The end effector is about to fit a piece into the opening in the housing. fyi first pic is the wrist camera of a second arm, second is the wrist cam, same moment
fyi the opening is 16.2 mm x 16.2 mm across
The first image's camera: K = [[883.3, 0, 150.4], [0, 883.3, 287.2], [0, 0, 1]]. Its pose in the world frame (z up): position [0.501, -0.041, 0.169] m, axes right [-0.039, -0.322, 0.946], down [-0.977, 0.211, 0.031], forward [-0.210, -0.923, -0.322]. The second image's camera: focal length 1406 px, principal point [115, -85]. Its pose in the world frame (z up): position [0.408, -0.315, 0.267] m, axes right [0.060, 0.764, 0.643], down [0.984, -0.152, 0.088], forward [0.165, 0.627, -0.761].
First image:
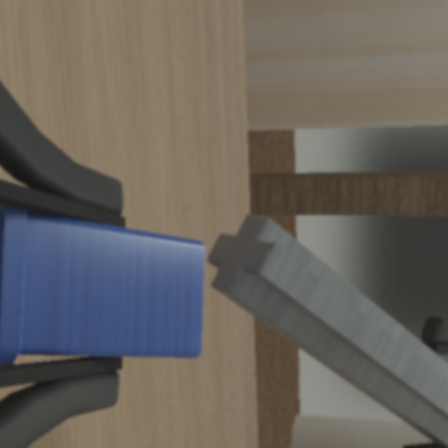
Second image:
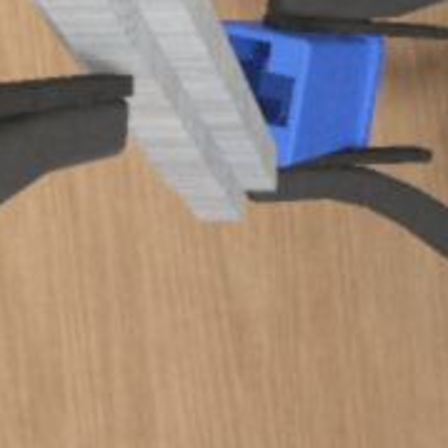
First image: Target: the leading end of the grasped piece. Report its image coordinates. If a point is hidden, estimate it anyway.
[238, 250]
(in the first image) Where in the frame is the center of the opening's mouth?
[161, 299]
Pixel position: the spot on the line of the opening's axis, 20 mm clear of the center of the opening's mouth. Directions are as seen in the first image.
[237, 306]
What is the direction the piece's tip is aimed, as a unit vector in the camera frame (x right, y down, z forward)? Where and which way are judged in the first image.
[-0.68, -0.45, -0.57]
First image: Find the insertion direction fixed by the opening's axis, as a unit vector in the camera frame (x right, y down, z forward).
[-0.69, -0.07, -0.72]
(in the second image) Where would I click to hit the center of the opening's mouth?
[238, 91]
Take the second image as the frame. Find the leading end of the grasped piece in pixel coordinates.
[223, 169]
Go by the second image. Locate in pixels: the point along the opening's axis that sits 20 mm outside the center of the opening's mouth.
[189, 98]
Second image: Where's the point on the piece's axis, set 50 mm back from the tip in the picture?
[145, 38]
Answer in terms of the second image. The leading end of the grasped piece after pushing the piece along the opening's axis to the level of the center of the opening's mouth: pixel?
[256, 160]
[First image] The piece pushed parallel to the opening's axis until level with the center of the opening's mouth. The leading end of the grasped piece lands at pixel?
[183, 242]
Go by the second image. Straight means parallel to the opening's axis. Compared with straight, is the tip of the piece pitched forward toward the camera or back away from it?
The tip is pitched back away from the camera.
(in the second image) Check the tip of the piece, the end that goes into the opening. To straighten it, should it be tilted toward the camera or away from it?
Toward the camera
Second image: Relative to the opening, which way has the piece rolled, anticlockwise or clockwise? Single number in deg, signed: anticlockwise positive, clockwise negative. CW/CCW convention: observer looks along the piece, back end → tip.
14
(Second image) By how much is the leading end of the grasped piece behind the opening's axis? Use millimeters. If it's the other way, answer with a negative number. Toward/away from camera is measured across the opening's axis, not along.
0
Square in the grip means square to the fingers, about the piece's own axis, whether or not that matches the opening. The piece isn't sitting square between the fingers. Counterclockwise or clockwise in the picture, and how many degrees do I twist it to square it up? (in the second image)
Clockwise, 3°
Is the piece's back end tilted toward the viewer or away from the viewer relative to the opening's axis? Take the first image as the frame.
toward
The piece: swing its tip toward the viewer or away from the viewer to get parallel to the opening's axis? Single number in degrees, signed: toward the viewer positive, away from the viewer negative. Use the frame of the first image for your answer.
8
